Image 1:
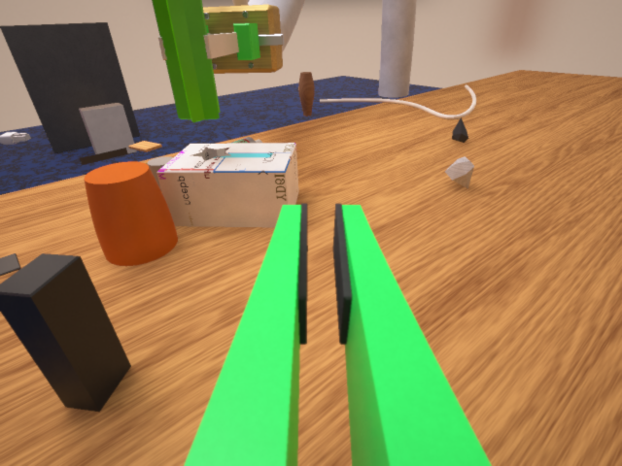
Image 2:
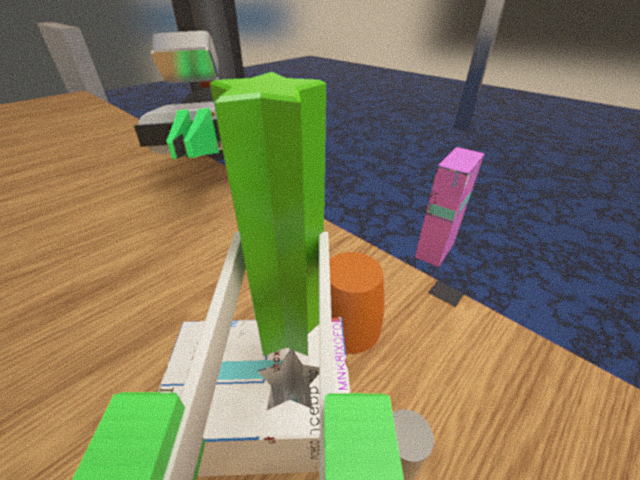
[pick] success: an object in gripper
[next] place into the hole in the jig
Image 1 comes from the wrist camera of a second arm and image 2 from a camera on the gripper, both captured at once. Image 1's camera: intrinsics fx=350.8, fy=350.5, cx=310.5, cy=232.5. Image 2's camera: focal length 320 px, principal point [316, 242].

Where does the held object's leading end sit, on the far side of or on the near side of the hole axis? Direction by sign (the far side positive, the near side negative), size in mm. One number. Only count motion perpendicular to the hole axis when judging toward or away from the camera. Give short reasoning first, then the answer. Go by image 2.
Image 2: lower end at [288, 331], hole at [290, 379]
Image 1: lower end at [201, 117], hole at [212, 153]
Let g be the gap along the axis, d the offset away from image 2's camera, and s the offset to the right in image 2
s ≈ 1.2 mm
In image 2 it looks 20.0 mm out along the axis: 0.48 g + 0.88 d - 0.01 s = 20.0
In image 1 it looks 26.0 mm out along the axis: 0.95 g - 0.29 d + 0.08 s = 26.0
Solving: g = 29.3 mm, d = 6.7 mm
Answer: 6.7
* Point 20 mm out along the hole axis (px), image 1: [207, 127]
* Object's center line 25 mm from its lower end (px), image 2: [284, 294]
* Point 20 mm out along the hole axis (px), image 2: [288, 356]
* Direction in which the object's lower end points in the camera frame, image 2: [0.00, 0.78, 0.62]
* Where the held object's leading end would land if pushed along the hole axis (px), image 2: [291, 366]
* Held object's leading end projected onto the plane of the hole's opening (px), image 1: [209, 156]
